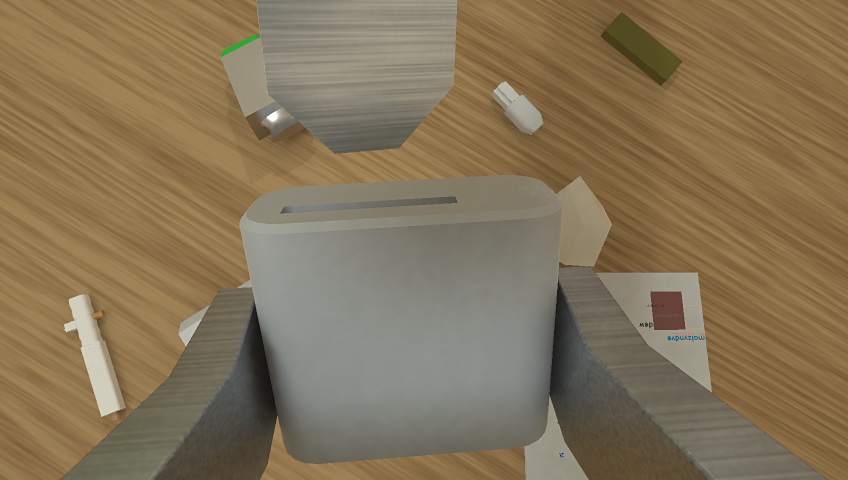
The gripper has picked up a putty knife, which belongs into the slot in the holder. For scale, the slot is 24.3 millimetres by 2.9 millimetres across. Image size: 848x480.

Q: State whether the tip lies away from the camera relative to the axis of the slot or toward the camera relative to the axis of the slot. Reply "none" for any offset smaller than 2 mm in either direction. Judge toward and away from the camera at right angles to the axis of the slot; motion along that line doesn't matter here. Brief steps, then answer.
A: Tip at (366, 150), slot at (369, 204)
Gap along the axis ≈ 7.8 mm
Pushed straight in, it lands at (371, 205)
Its miss has a component of 0.6 px toward the camera
Scale that way ≈ 2.34 px/mm
Offset = 0.6 / 2.34 = 0.3 mm
Answer: none

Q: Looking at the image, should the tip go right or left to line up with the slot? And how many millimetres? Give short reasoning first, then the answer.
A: Tip at (366, 150), slot at (369, 204)
Gap along the axis ≈ 7.8 mm
Pushed straight in, it lands at (371, 205)
Its miss has a component of 1.5 px right
Scale that way ≈ 7.21 px/mm
Offset = 1.5 / 7.21 = 0.2 mm
Answer: Left, 0.2 mm

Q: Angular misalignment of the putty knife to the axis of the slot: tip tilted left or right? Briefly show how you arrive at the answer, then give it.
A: Tip at (366, 150)
10 mm back along its center line: (363, 71)
If it were straight, that would be at (359, 71)
The difference has a component of 3.8 px right
At about 8.08 px/mm, that's 3.8 / 8.08 = 0.5 mm
Its tail end leans asin(0.5 / 10) = 3° that way, so its tip points left
Answer: Left

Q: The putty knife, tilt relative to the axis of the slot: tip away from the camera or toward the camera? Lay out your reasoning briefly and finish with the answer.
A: If it were straight, the putty knife would be seen about 77° from end-on
It's seen about 73° from end-on
Its tail end leans 77 - 73 = 4° toward the camera, so its tip points away from the camera
Answer: Away

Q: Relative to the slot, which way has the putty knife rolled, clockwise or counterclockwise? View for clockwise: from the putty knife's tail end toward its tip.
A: Counterclockwise
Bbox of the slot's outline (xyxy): [279, 196, 457, 213]
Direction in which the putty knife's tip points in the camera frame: [-0.02, 0.89, 0.46]
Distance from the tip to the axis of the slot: 0.3 mm
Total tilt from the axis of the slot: 5°
